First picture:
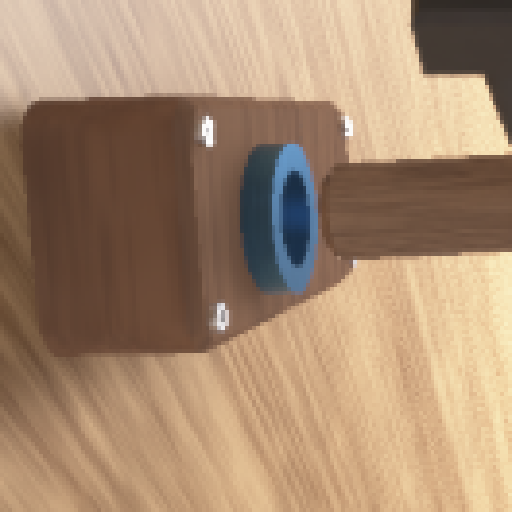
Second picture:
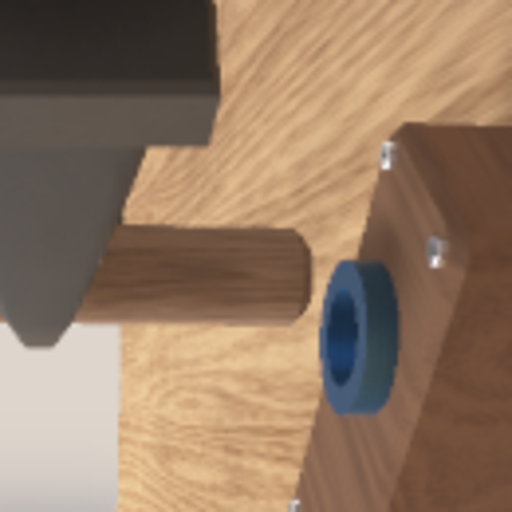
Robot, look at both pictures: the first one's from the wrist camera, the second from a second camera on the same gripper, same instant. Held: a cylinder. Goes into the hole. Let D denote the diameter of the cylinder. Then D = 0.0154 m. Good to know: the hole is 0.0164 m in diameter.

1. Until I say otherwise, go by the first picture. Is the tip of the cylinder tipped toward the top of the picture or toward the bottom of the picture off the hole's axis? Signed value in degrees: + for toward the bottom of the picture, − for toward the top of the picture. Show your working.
Tip at [329, 212]
20 mm back along its center line: [454, 206]
If it were straight, that would be at [455, 209]
The difference has a component of 3.1 px toward the top of the picture
At about 6.4 px/mm, that's 3.1 / 6.4 = 0.5 mm
Its tail end leans asin(0.5 / 20) = 1° that way, so its tip points toward the bottom of the picture
So: 1
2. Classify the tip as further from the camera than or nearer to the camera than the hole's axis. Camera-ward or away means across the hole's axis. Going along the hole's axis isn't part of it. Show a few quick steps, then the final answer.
The first picture: tip at [329, 212], hole at [296, 218]
The second picture: tip at [302, 277], hole at [341, 337]
Let g be the gap along the axis, d the offset away from the first picture's camera, and s the offset downward in the first picture
s ≈ -0.8 mm
In the first picture it looks 5.1 mm out along the axis: 0.96 g + 0.29 d = 5.1
In the second picture it looks -9.1 mm across the axis (down is positive): 0.75 d - 0.66 s = -9.1
Solving: g = 9.2 mm, d = -12.8 mm
So: nearer
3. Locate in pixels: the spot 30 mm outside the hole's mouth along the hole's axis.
[472, 213]
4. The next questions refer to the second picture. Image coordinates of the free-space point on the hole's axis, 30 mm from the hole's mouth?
[159, 332]
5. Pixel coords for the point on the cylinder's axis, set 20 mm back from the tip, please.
[176, 275]
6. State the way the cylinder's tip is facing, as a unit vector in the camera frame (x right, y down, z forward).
[1.00, 0.01, 0.08]
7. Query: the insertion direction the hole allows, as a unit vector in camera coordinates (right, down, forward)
[1.00, 0.03, 0.06]
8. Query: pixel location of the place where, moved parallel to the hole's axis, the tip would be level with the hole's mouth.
[361, 279]
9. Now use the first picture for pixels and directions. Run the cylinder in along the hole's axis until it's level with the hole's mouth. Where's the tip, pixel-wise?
[271, 214]
